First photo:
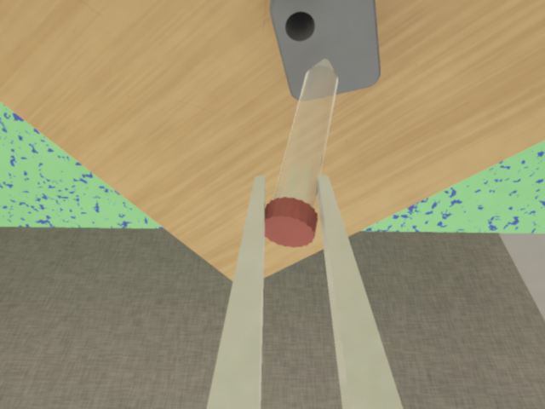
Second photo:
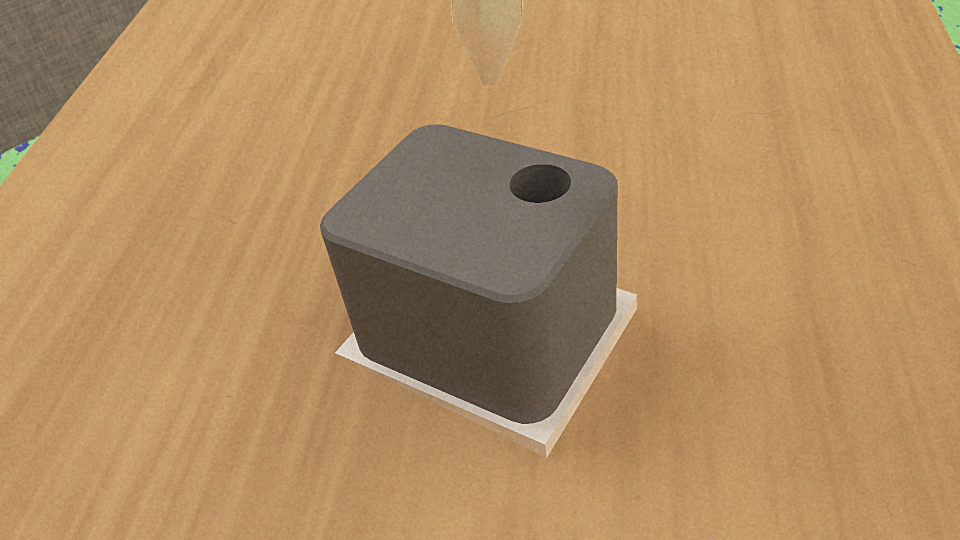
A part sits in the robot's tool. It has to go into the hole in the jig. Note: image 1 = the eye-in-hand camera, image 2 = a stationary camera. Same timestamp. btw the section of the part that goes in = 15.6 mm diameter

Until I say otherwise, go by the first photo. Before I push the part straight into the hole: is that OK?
No. Swing the part's back end 13° right and 5° to the near side, pivoting on its tip. Shift the part 10.3 mm left and 4.6 mm to the near side. Then slide it straight in.
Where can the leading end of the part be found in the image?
(325, 62)
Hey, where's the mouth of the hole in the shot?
(300, 26)
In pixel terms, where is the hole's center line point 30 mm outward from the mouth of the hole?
(302, 52)
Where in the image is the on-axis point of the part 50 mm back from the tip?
(309, 132)
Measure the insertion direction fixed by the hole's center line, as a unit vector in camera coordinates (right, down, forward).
[0.00, -0.72, 0.70]
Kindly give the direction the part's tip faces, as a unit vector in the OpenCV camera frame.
[0.21, -0.78, 0.59]
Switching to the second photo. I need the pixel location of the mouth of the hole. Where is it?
(540, 183)
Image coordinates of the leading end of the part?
(490, 82)
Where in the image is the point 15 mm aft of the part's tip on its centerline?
(487, 15)
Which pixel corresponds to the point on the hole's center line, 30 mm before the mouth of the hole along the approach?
(532, 83)
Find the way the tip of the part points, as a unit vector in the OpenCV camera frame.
[0.05, 0.86, 0.51]
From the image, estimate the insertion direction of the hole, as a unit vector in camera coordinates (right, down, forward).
[0.10, 0.71, 0.69]
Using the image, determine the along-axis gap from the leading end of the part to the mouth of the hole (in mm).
34.8 mm
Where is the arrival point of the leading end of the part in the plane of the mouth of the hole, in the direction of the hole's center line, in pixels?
(503, 200)
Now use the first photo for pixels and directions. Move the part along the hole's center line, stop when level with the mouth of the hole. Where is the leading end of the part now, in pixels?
(320, 31)
